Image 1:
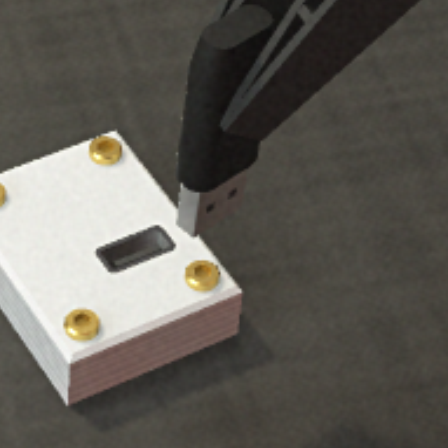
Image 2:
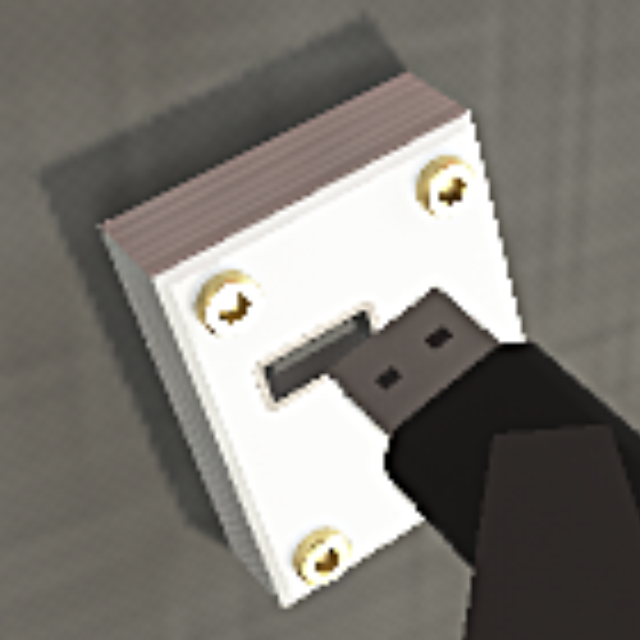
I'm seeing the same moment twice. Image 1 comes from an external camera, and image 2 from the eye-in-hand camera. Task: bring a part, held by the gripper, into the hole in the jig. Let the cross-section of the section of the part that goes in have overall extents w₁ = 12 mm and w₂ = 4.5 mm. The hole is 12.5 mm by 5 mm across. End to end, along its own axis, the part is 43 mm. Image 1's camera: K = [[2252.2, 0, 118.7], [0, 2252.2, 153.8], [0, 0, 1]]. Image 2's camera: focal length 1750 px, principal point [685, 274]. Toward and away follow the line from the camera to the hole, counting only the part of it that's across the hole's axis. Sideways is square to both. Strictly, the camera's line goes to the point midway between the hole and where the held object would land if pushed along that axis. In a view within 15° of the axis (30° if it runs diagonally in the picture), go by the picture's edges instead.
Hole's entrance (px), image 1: [135, 249]
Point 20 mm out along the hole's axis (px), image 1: [141, 174]
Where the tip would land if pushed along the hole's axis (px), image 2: [250, 222]
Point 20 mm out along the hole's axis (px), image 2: [425, 450]
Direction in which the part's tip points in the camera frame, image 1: [-0.08, 0.72, 0.69]
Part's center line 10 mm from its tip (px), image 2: [451, 400]
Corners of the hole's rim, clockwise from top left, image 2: [260, 367], [366, 307], [377, 344], [273, 403]
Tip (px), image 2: [391, 342]
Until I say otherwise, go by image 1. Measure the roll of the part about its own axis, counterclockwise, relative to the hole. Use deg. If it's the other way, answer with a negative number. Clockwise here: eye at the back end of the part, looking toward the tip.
13
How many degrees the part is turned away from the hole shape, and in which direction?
13° counterclockwise
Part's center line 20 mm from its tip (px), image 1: [221, 132]
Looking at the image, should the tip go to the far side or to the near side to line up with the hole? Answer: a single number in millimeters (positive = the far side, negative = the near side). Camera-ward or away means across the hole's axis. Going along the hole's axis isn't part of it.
13.9
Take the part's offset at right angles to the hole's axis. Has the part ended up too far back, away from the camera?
No
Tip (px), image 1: [208, 216]
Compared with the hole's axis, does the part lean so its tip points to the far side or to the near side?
Near side
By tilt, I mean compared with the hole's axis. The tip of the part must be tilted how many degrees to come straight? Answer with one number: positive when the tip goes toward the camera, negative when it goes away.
-2°
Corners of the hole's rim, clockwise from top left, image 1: [99, 251], [157, 228], [171, 246], [113, 269]
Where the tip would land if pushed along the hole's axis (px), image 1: [198, 312]
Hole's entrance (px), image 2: [320, 355]
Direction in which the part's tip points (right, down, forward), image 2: [-0.60, -0.45, 0.66]
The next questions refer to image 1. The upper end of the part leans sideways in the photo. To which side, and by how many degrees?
Right, 2°
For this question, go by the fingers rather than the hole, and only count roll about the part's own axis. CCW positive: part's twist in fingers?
+20°
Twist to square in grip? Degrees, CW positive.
+20°
